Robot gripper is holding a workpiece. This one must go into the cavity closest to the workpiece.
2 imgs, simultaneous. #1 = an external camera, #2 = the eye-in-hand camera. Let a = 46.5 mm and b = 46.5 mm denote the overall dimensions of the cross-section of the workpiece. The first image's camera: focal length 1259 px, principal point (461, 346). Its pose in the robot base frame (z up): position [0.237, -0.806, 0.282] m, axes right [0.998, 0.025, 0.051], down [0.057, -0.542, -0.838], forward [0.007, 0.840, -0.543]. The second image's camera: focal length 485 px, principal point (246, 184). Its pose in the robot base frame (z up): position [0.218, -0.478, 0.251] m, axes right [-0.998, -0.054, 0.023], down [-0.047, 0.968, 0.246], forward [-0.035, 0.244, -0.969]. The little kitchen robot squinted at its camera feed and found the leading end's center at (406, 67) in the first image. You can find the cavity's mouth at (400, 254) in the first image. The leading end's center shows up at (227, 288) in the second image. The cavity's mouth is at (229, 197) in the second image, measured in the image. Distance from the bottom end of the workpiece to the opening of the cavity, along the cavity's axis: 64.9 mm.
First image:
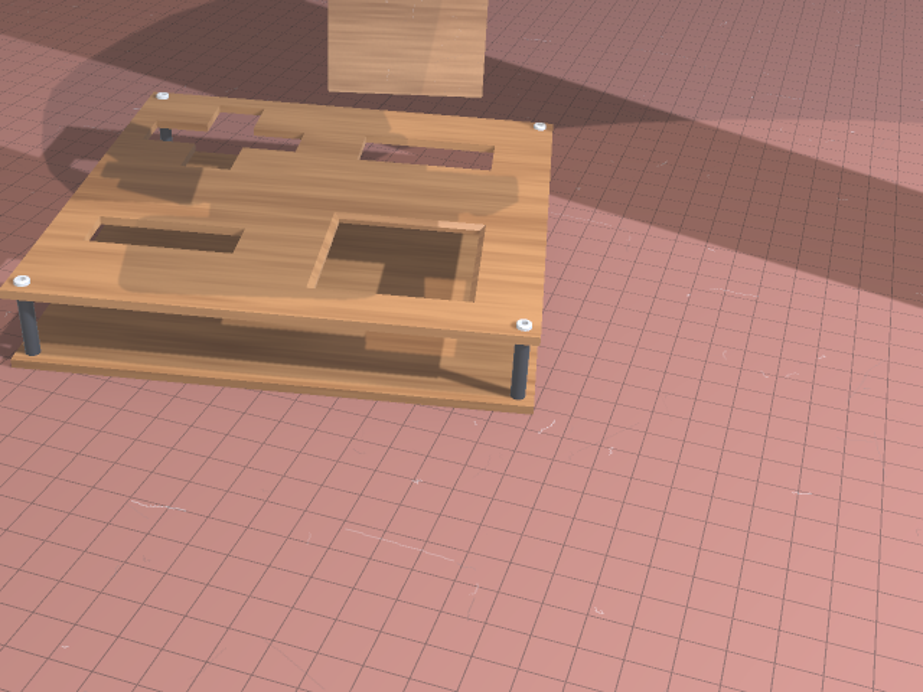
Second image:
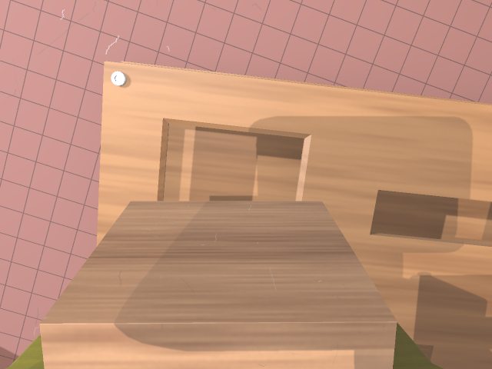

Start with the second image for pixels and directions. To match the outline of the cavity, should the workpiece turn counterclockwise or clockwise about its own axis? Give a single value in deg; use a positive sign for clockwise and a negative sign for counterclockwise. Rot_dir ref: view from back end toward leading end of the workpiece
6.1
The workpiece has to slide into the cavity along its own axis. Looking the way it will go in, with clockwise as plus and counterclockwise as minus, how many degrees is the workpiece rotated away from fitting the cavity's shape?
-6.1°
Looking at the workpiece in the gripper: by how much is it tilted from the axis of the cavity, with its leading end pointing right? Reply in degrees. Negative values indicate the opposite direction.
0.0
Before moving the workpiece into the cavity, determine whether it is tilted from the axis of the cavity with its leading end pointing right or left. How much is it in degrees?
0.0 degrees
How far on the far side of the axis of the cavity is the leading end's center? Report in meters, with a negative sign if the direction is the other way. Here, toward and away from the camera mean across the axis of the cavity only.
0.006
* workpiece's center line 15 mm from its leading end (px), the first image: (407, 21)
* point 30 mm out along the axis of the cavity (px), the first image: (402, 174)
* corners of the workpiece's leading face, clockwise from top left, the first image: (337, 39), (476, 45), (481, 97), (328, 91)
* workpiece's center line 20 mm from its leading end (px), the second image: (225, 330)
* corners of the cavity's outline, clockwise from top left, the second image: (168, 123), (305, 139), (287, 265), (158, 253)
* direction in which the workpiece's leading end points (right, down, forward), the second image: [-0.02, -0.25, 0.97]
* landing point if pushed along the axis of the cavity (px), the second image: (229, 211)
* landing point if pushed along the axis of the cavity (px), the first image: (401, 246)
